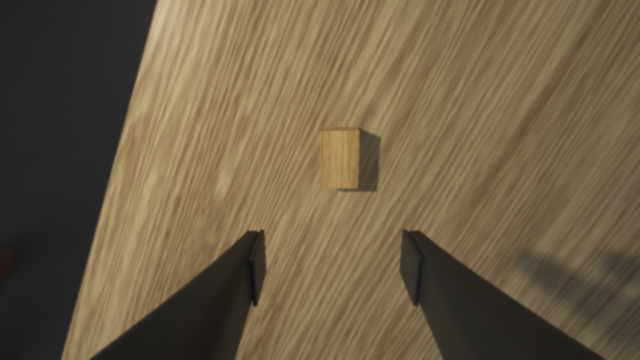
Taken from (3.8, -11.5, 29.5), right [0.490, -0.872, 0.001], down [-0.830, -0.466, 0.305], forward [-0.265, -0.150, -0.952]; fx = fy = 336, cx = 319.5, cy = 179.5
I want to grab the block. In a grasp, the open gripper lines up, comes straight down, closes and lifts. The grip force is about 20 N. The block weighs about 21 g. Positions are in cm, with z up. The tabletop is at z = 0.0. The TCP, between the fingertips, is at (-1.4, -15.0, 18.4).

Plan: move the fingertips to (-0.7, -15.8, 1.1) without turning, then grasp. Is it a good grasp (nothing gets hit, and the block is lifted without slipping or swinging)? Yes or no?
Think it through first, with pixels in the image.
Open fingertips: (309, 146) and (367, 146)
Their height above the table: 1.1 cm
Way in: clear.
The fingers overlap it by 1.1 cm from their tips.
Width at the pads: 3.1 cm
Once gripped, the pads press on it head-on.
Weight: about 21 g
Center of mass: (339, 157), 1.0 cm horizontally from the middle of where it's gripped
The pads can hold that.
Answer: Yes

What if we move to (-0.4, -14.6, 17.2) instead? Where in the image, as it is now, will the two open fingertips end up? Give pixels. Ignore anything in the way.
(274, 210) and (401, 209)

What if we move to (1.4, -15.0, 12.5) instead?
(307, 150) and (404, 150)
